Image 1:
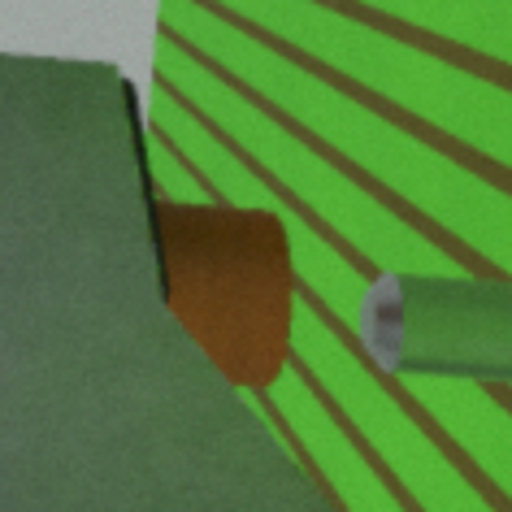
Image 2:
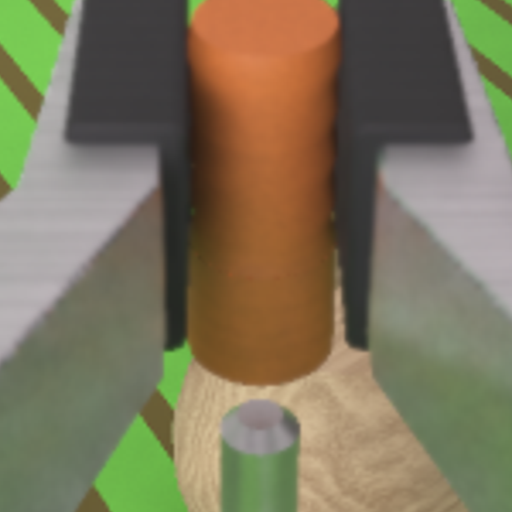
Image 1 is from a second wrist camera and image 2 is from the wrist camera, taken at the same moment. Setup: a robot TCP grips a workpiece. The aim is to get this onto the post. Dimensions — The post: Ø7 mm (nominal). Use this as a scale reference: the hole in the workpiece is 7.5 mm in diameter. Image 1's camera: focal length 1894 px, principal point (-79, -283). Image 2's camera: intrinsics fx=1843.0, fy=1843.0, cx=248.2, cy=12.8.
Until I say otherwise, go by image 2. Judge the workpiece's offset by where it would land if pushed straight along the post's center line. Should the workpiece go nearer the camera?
Yes
